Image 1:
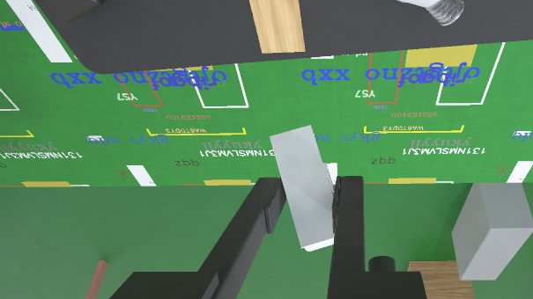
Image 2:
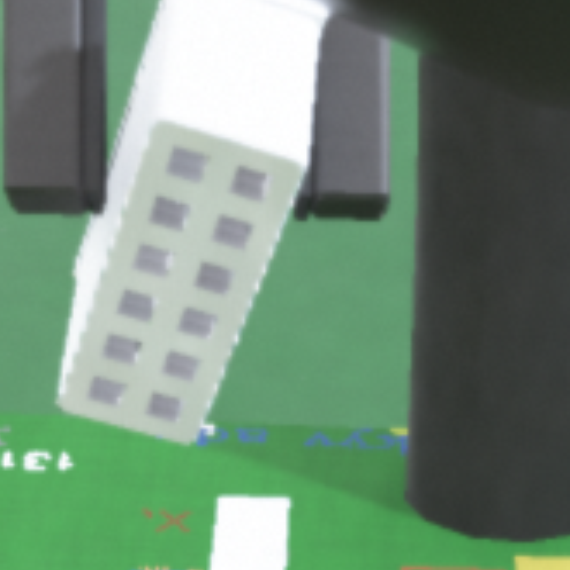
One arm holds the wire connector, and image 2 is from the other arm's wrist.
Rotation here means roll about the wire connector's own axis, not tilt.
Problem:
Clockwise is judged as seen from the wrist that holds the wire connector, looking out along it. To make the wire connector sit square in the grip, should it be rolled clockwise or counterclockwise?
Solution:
Clockwise
